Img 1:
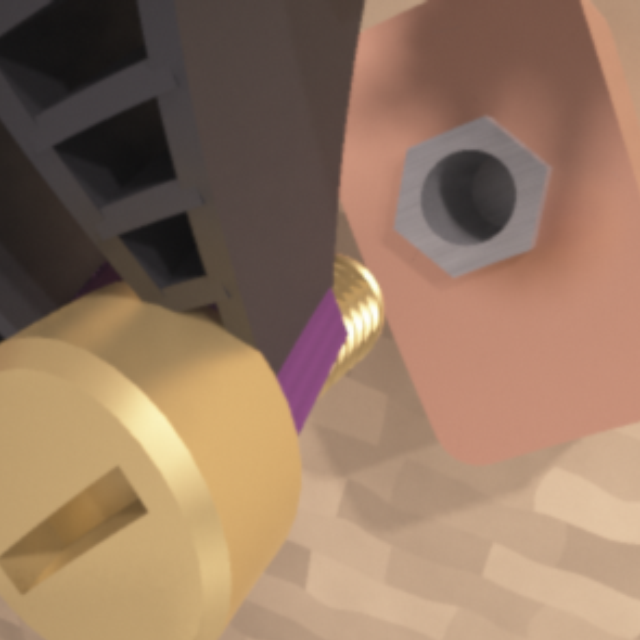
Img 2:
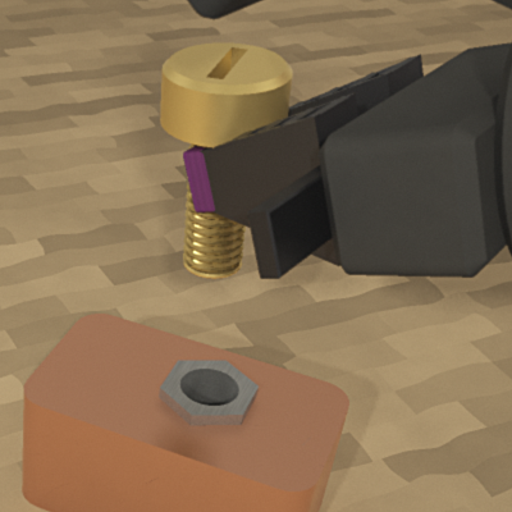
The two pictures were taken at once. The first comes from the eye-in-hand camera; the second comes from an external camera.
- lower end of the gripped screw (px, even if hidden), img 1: [332, 309]
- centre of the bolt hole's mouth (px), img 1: [467, 197]
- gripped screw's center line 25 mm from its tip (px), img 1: [259, 362]
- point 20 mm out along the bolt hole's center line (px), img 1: [432, 205]
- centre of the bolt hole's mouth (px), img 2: [209, 386]
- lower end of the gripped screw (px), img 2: [212, 264]
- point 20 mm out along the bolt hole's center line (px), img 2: [217, 339]
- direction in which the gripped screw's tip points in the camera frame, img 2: [0.01, 0.79, 0.62]
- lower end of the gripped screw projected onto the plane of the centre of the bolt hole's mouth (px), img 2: [198, 353]
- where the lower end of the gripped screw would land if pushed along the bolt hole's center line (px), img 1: [413, 269]
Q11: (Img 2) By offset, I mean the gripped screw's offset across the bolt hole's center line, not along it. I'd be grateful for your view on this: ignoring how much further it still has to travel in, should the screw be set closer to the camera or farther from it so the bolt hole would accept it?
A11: closer
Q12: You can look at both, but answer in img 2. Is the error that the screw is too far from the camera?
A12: Yes
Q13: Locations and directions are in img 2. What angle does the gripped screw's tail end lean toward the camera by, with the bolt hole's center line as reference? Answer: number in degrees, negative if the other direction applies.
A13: 0
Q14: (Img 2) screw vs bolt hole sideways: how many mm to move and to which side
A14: 6 mm, right
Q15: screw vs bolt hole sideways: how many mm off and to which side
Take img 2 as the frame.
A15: 6 mm, left
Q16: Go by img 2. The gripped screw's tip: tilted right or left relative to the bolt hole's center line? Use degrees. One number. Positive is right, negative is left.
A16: 4
